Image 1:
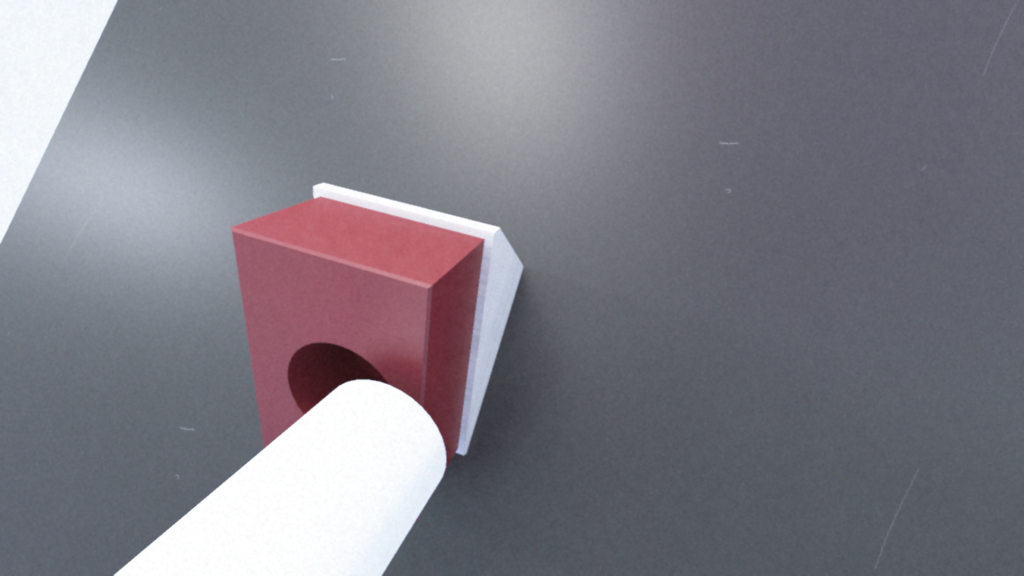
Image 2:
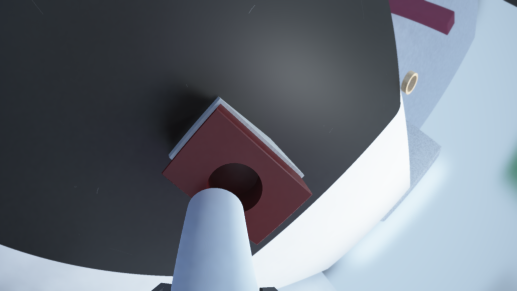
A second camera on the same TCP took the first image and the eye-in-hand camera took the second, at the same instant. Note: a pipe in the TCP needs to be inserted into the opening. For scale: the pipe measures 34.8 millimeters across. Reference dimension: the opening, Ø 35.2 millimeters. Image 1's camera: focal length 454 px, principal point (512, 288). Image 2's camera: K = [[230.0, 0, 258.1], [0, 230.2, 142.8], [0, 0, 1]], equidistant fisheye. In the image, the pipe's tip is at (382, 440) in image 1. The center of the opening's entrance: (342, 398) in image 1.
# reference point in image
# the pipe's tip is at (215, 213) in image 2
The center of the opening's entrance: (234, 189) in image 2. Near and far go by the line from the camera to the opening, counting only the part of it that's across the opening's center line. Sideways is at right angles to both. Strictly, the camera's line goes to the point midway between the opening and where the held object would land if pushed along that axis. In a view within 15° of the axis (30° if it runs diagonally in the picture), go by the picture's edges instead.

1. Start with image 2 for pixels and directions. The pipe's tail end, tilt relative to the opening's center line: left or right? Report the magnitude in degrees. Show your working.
Leading end at (215, 213)
50 mm back along its center line: (214, 273)
If it were straight, that would be at (208, 271)
The difference has a component of 6.5 px right
At about 2.3 px/mm, that's 6.5 / 2.3 = 2.8 mm
Its tail end leans asin(2.8 / 50) = 3° that way, so its leading end points left
Answer: Right, 3 degrees

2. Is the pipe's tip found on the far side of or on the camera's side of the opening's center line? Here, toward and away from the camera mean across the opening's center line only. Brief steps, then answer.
Image 2: leading end at (215, 213), opening at (234, 189)
Image 1: leading end at (382, 440), opening at (342, 398)
Let g be the gap along the axis, d the offset away from image 2's camera, and s the offset to the right in image 2
s ≈ -10.8 mm
In image 2 it looks 14.8 mm out along the axis: 0.43 g + 0.9 d + 0.08 s = 14.8
In image 1 it looks 0.7 mm out along the axis: 0.8 g - 0.56 d - 0.2 s = 0.7
Solving: g = 7.8 mm, d = 13.7 mm
Answer: Far side

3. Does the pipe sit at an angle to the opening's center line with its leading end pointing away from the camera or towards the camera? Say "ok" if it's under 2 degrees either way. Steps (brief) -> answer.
If it were straight, the pipe would be seen about 32° from end-on
It's seen about 33° from end-on
Its tail end leans 33 - 32 = 1° away from the camera, so its leading end points towards the camera
Answer: ok
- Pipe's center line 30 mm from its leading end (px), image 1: (295, 541)
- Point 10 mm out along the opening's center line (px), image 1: (317, 422)
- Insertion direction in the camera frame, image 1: [0.30, -0.40, 0.86]
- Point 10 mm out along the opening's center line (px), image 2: (234, 196)
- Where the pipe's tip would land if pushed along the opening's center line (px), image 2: (216, 206)
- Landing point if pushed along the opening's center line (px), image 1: (398, 420)

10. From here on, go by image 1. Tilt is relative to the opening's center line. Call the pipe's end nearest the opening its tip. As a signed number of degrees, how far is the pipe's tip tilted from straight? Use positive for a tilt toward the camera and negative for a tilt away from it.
-2°
